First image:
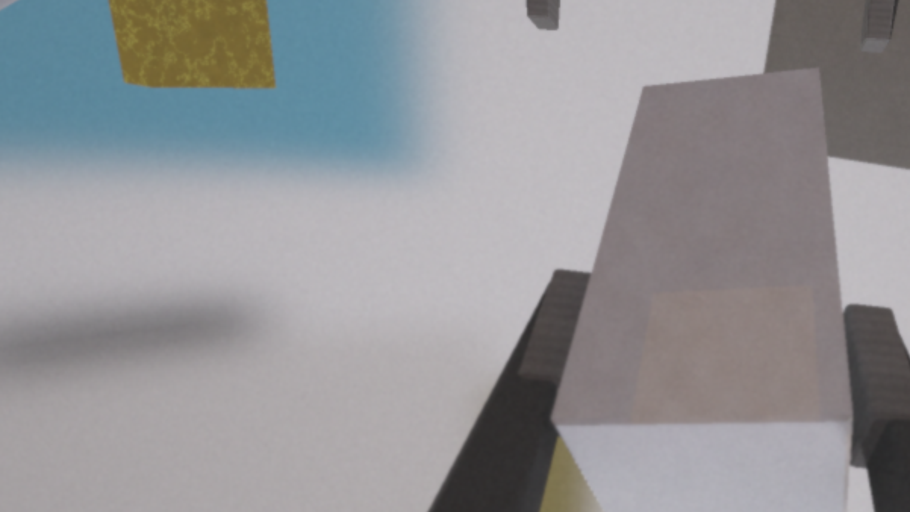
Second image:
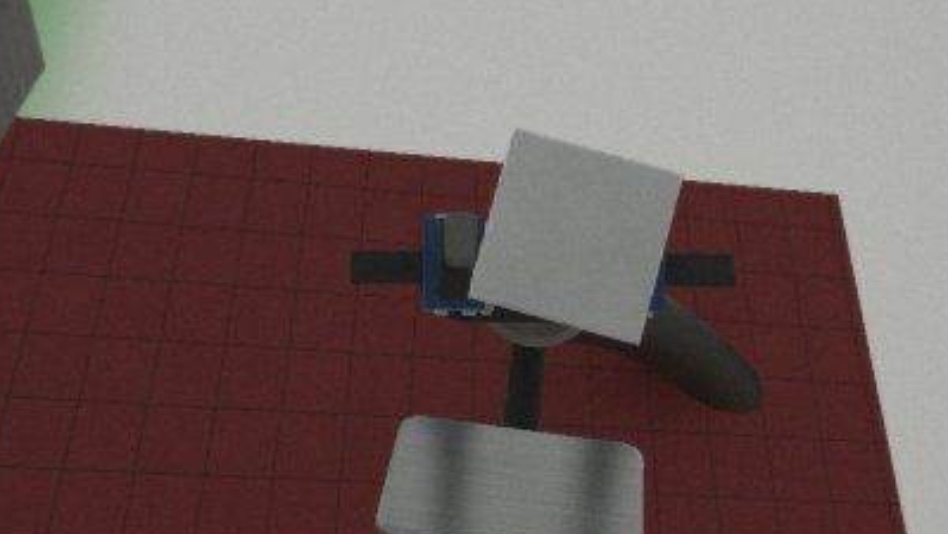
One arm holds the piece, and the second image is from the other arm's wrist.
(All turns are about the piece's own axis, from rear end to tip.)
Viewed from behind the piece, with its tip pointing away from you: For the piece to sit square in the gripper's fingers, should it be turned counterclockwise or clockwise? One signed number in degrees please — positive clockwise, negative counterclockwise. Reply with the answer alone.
15
